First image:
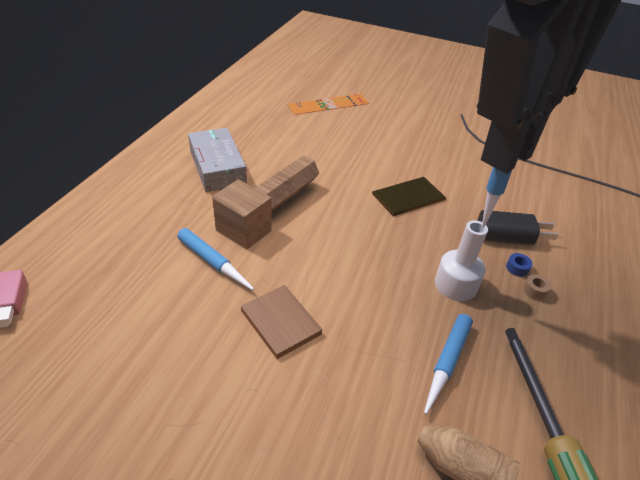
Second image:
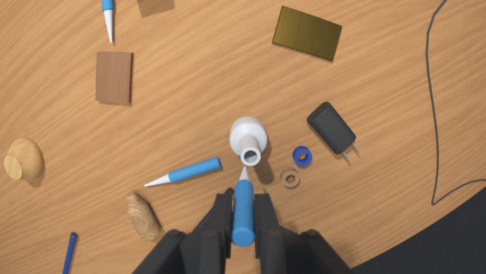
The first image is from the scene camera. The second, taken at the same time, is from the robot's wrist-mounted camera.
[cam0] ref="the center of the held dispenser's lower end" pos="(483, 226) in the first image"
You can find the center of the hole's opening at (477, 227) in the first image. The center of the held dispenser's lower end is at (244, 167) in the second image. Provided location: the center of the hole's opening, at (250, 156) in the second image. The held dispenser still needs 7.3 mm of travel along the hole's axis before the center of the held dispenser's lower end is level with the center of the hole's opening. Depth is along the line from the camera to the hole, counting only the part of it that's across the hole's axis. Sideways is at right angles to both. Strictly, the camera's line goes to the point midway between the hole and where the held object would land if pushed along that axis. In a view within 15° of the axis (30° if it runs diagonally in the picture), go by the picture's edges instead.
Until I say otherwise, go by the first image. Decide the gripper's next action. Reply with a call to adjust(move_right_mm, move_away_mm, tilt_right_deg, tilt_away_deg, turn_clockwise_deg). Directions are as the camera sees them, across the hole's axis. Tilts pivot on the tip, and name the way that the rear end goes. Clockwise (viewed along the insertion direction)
adjust(-3.4, 6.2, 2, 2, 0)
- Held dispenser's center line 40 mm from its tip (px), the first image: (499, 178)
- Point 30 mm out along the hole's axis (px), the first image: (489, 193)
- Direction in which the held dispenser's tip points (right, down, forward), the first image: [-0.02, 0.71, 0.70]
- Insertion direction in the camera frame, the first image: [-0.06, 0.73, 0.69]
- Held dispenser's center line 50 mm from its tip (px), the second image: (243, 202)
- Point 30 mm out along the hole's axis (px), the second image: (252, 174)
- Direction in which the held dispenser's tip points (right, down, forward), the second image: [0.02, -0.29, 0.96]
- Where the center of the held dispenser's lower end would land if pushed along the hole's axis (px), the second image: (244, 163)
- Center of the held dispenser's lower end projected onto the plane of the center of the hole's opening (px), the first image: (480, 234)

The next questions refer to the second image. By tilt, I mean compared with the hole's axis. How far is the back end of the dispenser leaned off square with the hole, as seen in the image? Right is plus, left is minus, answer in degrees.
-2.4°

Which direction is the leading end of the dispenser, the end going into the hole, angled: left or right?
right

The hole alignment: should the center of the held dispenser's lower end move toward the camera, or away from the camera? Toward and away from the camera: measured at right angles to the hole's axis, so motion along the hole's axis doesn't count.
Toward
